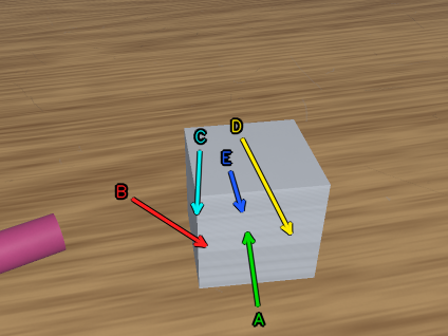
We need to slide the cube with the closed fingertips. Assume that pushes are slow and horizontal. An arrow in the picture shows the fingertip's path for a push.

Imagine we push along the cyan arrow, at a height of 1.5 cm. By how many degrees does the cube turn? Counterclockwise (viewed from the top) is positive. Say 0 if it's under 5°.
39
